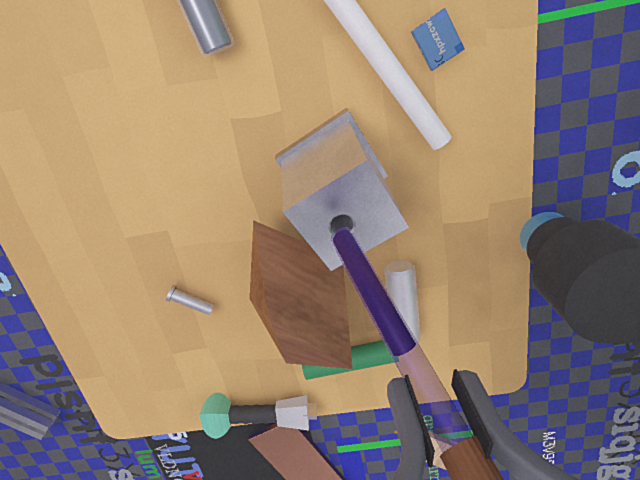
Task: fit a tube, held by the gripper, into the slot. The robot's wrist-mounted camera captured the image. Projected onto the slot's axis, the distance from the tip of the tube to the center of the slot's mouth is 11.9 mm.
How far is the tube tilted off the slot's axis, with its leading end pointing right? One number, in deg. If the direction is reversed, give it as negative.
-12.1
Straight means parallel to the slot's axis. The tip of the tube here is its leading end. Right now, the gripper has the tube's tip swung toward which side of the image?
Left
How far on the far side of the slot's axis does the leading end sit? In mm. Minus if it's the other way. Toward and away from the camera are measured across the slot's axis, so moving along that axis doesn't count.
-3.7
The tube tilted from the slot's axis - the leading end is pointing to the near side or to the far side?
Near side
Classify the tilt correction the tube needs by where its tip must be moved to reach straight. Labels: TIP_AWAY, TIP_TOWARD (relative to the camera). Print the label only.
TIP_AWAY
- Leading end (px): (340, 235)
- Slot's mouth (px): (342, 226)
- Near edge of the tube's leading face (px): (339, 228)
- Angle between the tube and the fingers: 23.3 deg
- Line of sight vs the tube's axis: 52.4 deg
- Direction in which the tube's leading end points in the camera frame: [-0.36, -0.70, 0.62]
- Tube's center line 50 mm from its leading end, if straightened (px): (363, 329)
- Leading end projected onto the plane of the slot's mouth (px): (337, 219)
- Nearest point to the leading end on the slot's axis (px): (346, 241)
